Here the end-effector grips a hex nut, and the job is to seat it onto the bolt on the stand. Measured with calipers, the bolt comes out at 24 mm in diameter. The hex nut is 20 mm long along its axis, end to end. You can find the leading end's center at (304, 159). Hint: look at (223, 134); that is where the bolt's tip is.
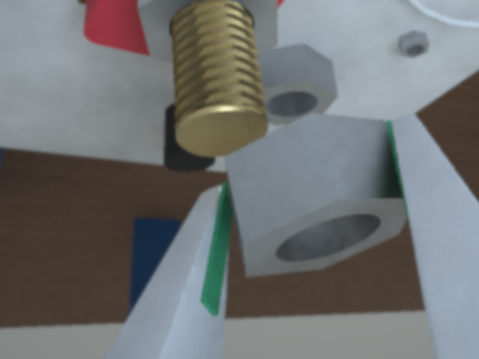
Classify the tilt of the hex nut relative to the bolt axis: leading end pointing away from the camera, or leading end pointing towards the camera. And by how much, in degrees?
towards, 2°

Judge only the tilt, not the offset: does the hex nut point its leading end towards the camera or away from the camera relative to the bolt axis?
towards

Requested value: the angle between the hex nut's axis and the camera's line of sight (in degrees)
65°

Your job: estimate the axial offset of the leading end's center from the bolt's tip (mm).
11 mm

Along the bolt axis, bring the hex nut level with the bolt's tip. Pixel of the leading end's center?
(297, 122)
